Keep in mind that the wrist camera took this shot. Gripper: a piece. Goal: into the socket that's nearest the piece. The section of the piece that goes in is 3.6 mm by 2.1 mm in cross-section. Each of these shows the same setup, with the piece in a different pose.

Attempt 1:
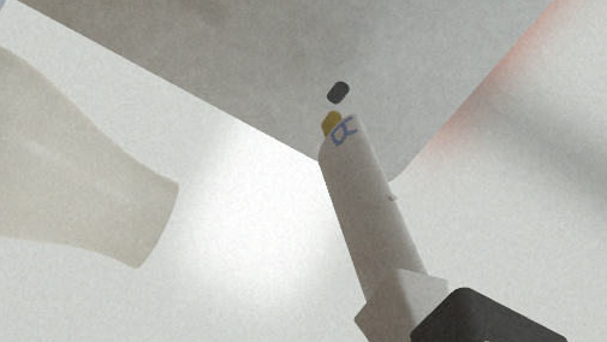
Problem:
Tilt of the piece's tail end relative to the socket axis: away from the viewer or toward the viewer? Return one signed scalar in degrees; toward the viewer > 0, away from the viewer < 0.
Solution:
-8.1

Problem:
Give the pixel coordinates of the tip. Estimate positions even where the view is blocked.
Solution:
(330, 119)

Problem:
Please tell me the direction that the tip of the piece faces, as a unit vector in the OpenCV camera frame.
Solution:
[-0.18, -0.63, 0.76]

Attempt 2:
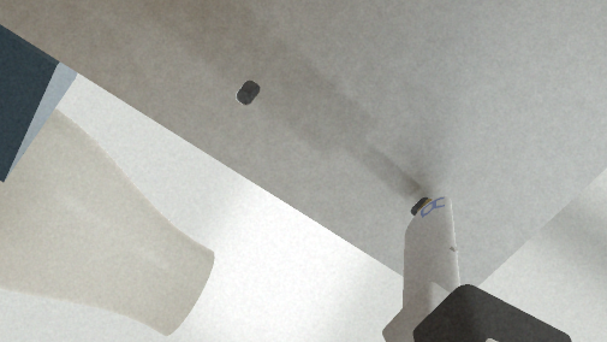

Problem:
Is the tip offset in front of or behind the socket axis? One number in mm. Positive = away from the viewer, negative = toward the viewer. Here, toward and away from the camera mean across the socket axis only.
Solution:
-1

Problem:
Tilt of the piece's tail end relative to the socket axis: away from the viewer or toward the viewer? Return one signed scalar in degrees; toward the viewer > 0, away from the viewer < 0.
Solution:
10.4

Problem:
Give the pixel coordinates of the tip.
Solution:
(427, 208)

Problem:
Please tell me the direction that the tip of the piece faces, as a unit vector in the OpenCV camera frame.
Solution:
[0.16, -0.33, 0.93]

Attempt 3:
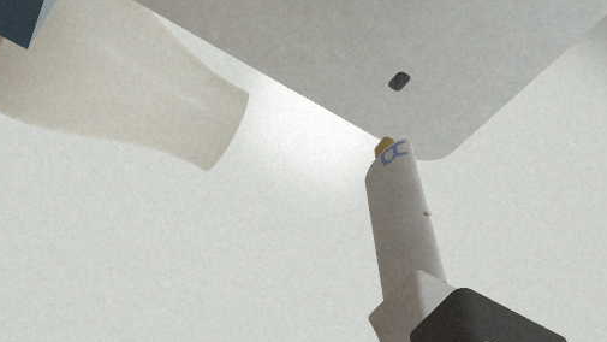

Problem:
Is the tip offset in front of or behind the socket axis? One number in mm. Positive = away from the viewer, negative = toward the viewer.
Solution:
-2

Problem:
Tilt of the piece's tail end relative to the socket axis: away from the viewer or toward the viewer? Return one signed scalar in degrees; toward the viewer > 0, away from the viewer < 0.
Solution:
8.2

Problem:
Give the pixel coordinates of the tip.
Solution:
(384, 145)

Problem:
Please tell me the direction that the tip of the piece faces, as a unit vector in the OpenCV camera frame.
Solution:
[0.00, -0.55, 0.84]

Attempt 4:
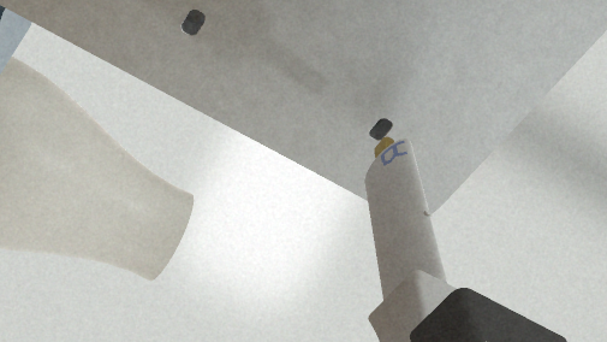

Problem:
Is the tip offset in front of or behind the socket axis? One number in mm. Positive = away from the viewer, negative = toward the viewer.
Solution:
0

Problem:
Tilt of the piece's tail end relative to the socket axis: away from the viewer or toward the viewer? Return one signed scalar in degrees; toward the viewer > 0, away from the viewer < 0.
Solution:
0.0

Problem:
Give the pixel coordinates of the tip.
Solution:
(384, 145)

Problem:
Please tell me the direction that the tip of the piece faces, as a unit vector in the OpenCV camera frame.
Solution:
[0.00, -0.55, 0.84]

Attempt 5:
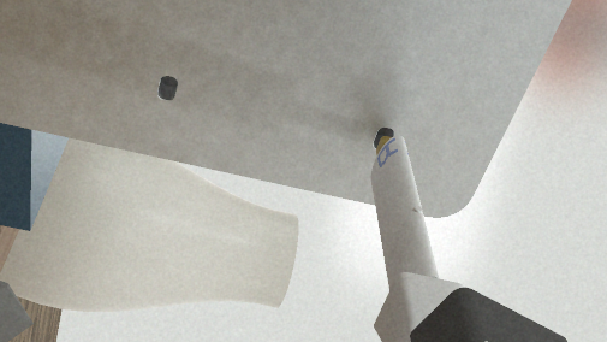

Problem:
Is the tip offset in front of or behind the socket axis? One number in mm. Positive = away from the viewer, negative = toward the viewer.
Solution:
0

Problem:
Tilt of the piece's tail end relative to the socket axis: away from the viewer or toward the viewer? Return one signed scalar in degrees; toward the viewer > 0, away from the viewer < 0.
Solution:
0.0

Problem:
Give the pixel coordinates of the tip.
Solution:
(384, 145)

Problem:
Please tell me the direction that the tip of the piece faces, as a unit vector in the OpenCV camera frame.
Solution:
[0.00, -0.55, 0.84]

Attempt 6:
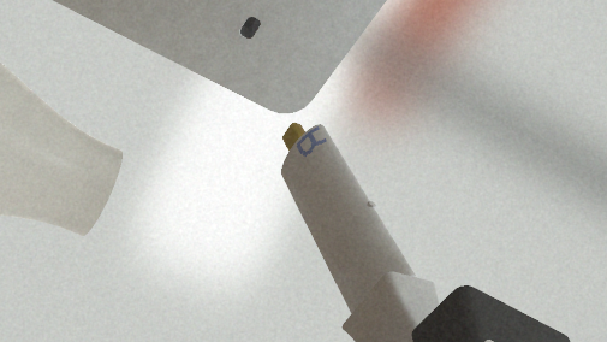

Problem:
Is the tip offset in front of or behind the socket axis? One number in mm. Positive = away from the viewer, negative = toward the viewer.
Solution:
4

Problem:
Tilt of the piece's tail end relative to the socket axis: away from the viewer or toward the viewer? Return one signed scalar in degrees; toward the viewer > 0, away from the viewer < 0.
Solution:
-5.6

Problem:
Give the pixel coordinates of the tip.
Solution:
(291, 131)

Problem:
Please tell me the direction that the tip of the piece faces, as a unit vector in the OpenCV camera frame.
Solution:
[-0.31, -0.59, 0.74]

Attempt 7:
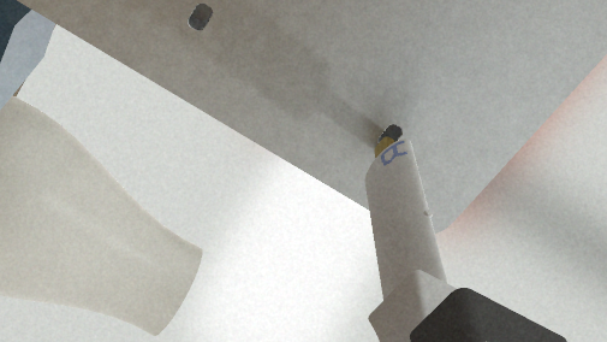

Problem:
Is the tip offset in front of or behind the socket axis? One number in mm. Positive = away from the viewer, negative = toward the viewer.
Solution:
1

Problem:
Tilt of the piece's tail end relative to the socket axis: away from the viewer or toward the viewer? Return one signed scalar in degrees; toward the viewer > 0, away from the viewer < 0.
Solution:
-6.0

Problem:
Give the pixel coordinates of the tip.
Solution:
(384, 145)

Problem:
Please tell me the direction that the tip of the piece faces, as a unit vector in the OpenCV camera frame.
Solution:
[0.00, -0.55, 0.84]

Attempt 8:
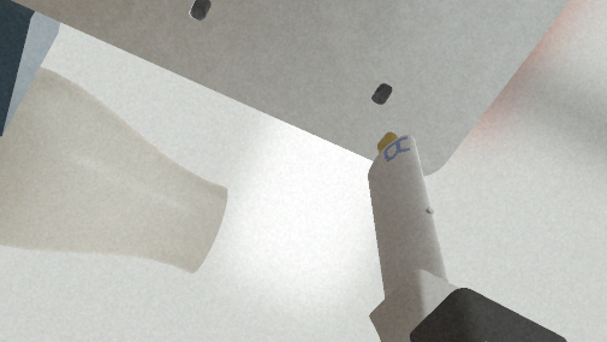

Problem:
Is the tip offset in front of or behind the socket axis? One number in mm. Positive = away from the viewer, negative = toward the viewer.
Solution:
-1

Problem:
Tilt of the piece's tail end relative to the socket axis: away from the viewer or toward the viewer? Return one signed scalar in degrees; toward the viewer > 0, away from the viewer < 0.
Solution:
-0.8

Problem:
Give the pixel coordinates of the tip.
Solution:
(387, 141)

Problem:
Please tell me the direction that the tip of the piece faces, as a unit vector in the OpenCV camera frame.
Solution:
[0.01, -0.56, 0.83]
